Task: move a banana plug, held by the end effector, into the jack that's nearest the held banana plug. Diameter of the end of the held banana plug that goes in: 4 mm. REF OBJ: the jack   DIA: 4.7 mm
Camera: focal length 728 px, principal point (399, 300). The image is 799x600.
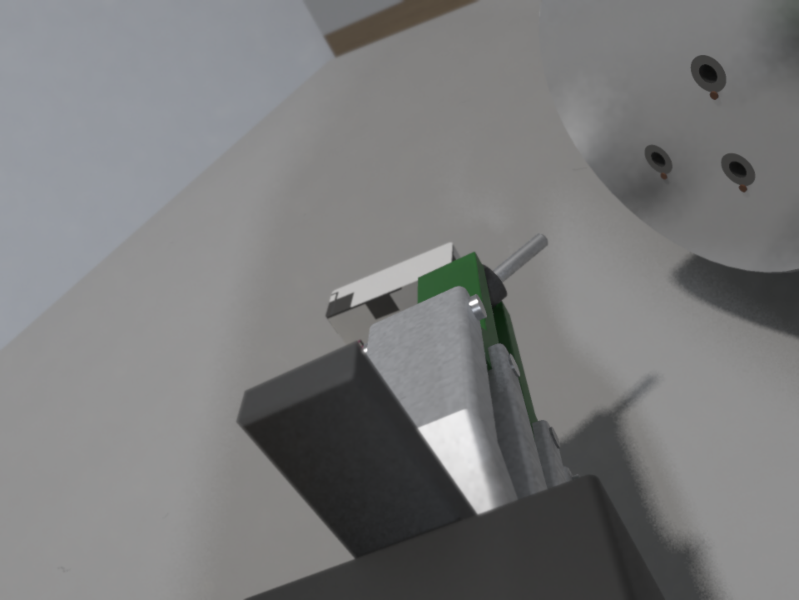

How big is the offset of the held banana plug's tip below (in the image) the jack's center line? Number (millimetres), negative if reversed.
-3.1

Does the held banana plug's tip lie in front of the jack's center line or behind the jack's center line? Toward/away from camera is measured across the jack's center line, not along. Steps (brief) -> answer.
Leading end at (544, 238), jack at (658, 159)
Gap along the axis ≈ 35.8 mm
Pushed straight in, it lands at (640, 158)
Its miss has a component of 12.8 px away from the viewer
Scale that way ≈ 2.2 px/mm
Offset = 12.8 / 2.2 = 5.8 mm
=> behind

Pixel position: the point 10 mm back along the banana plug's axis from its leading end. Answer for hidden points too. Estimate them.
(515, 261)

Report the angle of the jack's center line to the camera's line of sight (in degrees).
57 degrees

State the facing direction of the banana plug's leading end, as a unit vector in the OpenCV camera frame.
[0.76, -0.61, 0.20]

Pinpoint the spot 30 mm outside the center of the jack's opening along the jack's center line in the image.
(575, 227)

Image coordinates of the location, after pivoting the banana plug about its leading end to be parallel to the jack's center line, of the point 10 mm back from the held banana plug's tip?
(515, 261)
